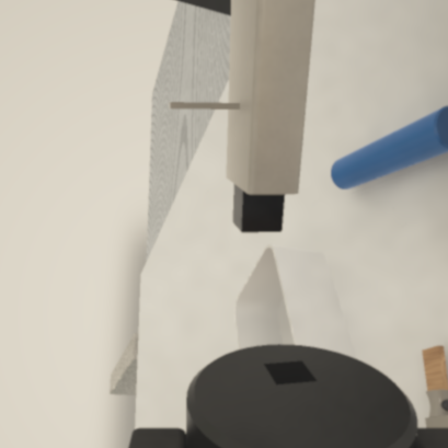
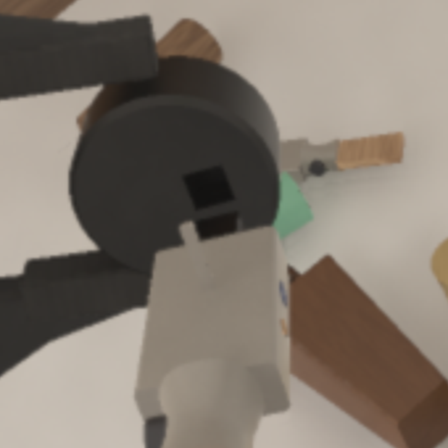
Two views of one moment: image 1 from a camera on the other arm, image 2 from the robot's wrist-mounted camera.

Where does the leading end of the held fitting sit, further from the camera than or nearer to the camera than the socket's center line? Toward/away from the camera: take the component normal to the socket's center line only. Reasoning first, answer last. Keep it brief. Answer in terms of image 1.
Image 1: leading end at x=256, y=227, socket at x=289, y=372
Image 2: leading end at x=223, y=233, socket at x=208, y=187
Let g be the gap along the axis, d the offset away from image 1's camera, and s the offset to the right in image 1
s ≈ -7.1 mm
In image 1 it looks 22.0 mm out along the axis: 0.87 g + 0.49 d + 0.02 s = 22.0
In image 2 it looks 2.7 mm across the axis (right is positive): 1.0 d + 0.08 s = 2.7
Solving: g = 23.6 mm, d = 3.3 mm
=> Further
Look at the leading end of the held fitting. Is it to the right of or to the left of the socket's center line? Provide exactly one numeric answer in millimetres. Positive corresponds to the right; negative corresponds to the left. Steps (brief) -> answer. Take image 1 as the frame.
Leading end at x=256, y=227, socket at x=289, y=372
Gap along the axis ≈ 23.6 mm
Pushed straight in, it lands at x=249, y=359
Its miss has a component of 41.4 px to the left
Scale that way ≈ 5.84 px/mm
Offset = 41.4 / 5.84 = 7.1 mm
=> -7.1
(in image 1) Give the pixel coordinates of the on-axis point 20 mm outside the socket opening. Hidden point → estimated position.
x=300, y=258
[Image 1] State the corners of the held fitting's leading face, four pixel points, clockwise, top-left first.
x=232, y=223, x=270, y=222, x=282, y=232, x=241, y=233
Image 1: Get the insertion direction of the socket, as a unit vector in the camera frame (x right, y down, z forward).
[-0.01, 0.92, 0.40]
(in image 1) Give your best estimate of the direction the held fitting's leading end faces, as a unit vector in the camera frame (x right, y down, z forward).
[-0.01, 0.92, 0.40]
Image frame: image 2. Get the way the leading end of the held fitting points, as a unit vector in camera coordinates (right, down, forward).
[0.06, -0.36, 0.93]
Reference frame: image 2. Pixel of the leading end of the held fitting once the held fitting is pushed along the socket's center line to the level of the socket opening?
x=228, y=150
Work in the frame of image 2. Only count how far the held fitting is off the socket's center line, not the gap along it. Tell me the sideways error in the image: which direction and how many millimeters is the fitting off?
Right, 2.8 mm
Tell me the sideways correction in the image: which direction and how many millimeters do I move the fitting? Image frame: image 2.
Left, 2.8 mm
